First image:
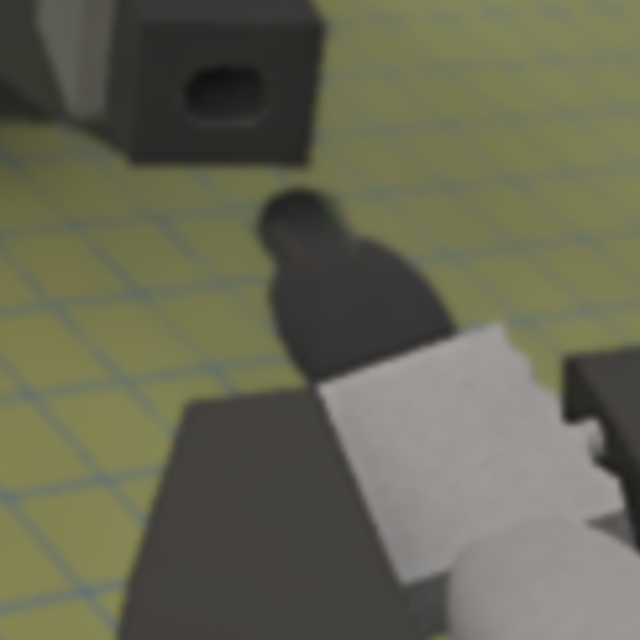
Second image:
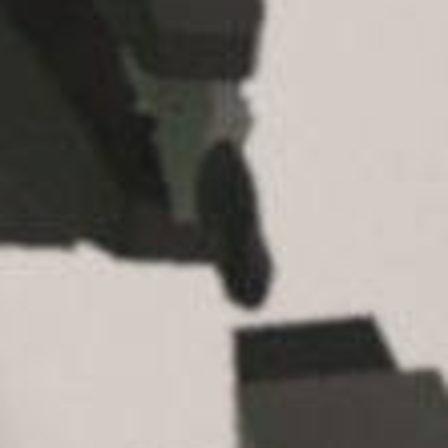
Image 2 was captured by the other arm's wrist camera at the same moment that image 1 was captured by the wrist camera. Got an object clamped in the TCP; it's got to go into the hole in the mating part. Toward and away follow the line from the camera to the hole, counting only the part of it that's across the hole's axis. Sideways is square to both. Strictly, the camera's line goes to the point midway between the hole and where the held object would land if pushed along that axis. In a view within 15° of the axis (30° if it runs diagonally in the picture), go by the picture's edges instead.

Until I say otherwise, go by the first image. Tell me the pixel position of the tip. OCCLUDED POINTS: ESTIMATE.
[288, 206]

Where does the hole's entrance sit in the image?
[227, 96]

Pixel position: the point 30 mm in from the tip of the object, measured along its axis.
[501, 545]

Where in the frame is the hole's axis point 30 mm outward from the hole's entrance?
[377, 398]

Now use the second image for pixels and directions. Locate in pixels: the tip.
[254, 294]

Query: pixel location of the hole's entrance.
[304, 389]

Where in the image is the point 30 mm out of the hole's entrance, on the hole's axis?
[218, 178]

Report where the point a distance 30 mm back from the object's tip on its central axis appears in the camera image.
[192, 98]

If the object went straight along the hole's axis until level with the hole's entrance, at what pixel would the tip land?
[287, 378]

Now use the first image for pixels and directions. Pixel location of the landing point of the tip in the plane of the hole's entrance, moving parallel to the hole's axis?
[242, 113]

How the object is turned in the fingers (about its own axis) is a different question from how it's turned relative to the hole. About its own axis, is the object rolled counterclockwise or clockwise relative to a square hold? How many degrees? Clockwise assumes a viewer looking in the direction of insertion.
Counterclockwise, 11.3 degrees

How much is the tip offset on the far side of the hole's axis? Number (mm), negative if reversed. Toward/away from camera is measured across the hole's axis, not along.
1.4

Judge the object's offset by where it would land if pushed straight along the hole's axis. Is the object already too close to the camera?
No

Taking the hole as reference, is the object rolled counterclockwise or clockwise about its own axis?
Counterclockwise

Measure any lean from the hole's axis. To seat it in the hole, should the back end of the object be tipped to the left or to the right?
left

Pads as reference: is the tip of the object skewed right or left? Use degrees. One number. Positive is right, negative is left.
-4.6
